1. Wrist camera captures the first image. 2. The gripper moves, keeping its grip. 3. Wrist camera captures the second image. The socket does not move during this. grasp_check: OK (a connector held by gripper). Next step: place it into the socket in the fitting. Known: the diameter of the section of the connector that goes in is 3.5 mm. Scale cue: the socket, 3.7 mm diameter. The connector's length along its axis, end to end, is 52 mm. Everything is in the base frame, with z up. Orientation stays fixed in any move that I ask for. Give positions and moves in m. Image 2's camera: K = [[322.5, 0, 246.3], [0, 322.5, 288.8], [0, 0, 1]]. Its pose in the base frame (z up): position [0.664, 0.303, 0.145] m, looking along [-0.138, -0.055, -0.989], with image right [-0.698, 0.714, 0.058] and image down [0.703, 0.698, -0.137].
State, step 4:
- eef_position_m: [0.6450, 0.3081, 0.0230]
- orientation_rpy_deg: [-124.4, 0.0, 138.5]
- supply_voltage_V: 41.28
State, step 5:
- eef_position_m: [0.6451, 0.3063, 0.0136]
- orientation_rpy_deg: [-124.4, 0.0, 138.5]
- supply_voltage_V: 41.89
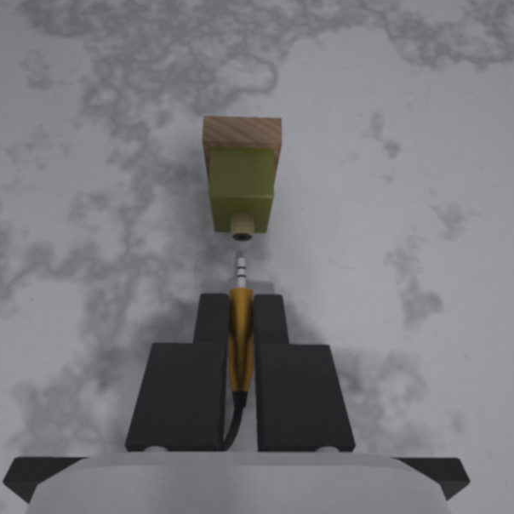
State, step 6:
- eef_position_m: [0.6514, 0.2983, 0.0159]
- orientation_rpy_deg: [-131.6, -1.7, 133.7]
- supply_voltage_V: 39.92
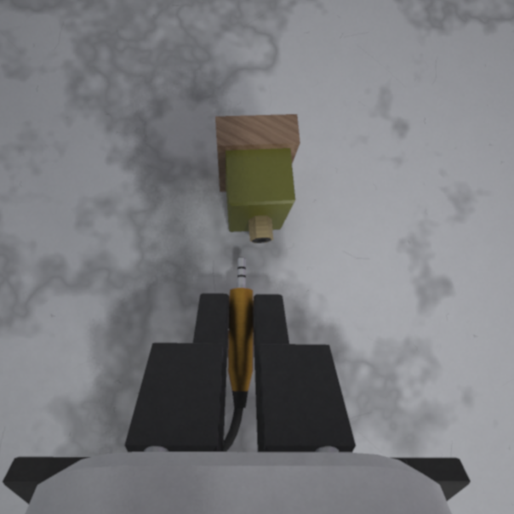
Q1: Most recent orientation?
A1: [-131.6, -1.7, 133.7]
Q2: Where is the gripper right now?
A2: [0.6514, 0.2983, 0.0159]
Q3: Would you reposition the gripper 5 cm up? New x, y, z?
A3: [0.6514, 0.2983, 0.0659]
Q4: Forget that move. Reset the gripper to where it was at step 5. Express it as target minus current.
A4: [-0.0063, 0.0080, -0.0023]
